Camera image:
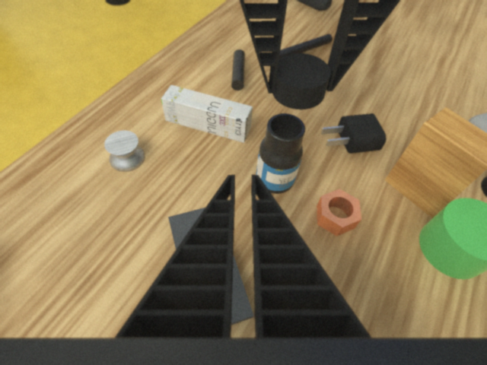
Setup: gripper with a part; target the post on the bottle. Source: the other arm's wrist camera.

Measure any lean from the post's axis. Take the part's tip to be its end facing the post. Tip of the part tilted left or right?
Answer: Right
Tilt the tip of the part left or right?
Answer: Left
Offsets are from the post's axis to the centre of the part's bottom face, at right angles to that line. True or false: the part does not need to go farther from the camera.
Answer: True
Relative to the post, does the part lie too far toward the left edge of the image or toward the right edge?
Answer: It lies too far toward the right edge.
